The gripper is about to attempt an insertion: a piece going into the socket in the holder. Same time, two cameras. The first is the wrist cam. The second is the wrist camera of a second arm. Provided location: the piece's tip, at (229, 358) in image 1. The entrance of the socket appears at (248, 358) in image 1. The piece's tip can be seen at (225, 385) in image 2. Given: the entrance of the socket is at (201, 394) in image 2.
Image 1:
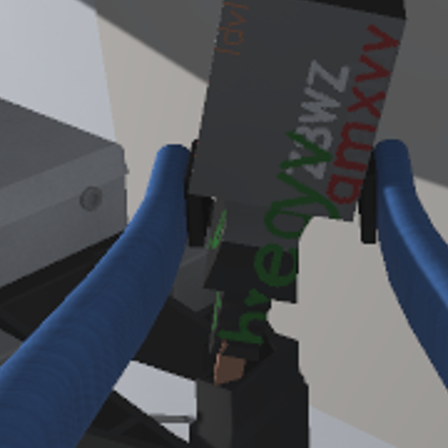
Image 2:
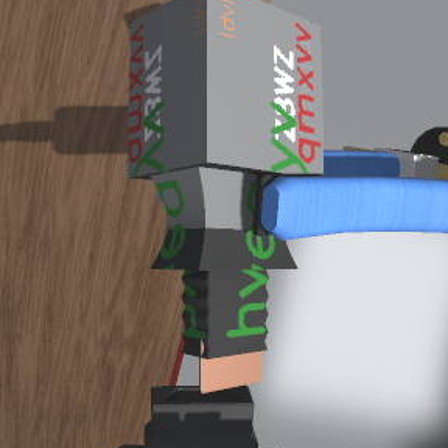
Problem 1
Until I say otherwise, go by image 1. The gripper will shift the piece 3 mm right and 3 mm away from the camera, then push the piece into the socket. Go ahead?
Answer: No. Tilt the piece's tail end 12 degrees left and 9 degrees away from the camera, pivoting on its tip. Roll it 33 degrees clockwise, as seen from its tail end. Then make that move, and slide it straight in.
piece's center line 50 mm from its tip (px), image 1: (288, 91)
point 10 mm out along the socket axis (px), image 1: (245, 306)
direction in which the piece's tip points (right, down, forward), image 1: [-0.22, 0.84, 0.50]
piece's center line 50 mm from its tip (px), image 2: (226, 119)
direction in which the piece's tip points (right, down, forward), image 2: [0.00, 0.98, 0.18]
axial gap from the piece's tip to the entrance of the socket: 2 mm
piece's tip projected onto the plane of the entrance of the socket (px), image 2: (224, 395)
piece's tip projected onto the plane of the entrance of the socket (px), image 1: (230, 369)

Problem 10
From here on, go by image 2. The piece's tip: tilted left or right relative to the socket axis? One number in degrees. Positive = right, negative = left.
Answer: 2

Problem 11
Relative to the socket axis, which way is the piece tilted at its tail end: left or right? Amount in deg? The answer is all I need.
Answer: left, 2 degrees
